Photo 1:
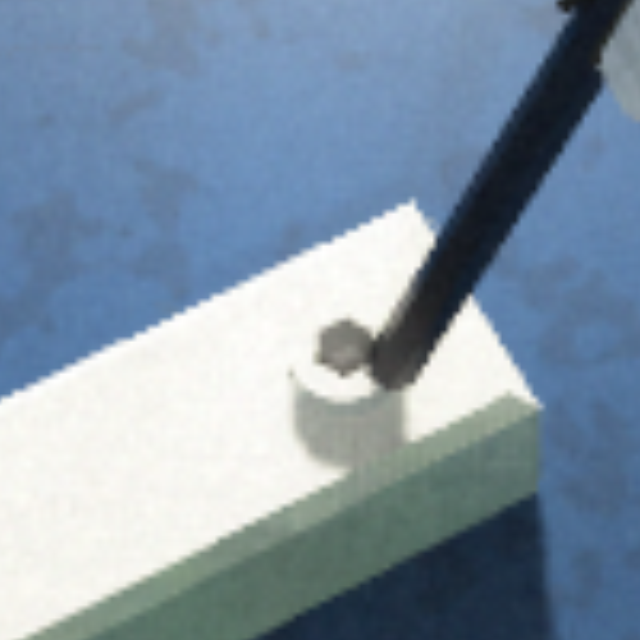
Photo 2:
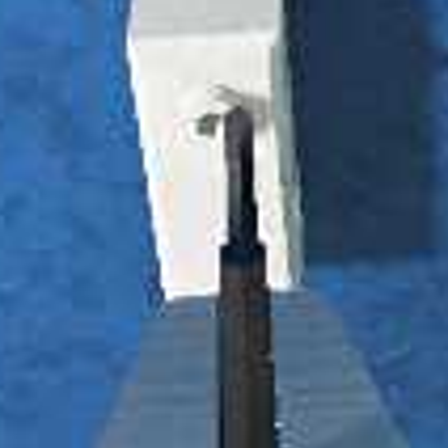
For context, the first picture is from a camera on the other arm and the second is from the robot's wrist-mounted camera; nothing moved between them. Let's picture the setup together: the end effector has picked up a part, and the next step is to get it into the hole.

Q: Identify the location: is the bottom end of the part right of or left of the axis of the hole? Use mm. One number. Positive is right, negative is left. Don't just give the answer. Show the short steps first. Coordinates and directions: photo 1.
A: Tip at x=389, y=370, hole at x=345, y=346
Gap along the axis ≈ 0.8 mm
Pushed straight in, it lands at x=389, y=375
Its miss has a component of 41.6 px right
Scale that way ≈ 13.83 px/mm
Offset = 41.6 / 13.83 = 3.0 mm
Answer: +3.0
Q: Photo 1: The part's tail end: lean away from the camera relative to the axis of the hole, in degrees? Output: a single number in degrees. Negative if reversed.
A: +5
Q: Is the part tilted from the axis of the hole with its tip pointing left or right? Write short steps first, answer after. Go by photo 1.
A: Tip at x=389, y=370
30 mm back along its center line: x=534, y=135
If it were straight, that would be at x=373, y=166
The difference has a component of 164.5 px right
At about 15.56 px/mm, that's 164.5 / 15.56 = 10.6 mm
Its tail end leans asin(10.6 / 30) = 21° that way, so its tip points left
Answer: Left
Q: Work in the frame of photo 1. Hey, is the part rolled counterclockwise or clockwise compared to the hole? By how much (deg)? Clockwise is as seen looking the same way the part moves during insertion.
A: Hard to tell from this view: somewhere between 26 deg clockwise and 4 deg counterclockwise. I'd look again from closer, or from another side.
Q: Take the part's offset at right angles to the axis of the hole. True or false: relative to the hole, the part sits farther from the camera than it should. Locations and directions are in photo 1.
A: False
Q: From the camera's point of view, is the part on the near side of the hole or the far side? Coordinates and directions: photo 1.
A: The near side.
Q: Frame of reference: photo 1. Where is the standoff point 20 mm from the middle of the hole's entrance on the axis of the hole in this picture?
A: x=331, y=215
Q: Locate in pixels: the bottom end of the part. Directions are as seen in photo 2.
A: x=238, y=119
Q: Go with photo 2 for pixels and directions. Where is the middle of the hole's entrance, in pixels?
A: x=212, y=125
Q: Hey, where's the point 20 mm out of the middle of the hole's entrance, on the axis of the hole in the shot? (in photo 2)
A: x=204, y=265
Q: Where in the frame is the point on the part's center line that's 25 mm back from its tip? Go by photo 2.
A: x=241, y=229
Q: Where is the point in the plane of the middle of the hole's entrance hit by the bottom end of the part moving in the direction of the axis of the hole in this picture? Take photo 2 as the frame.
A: x=238, y=114
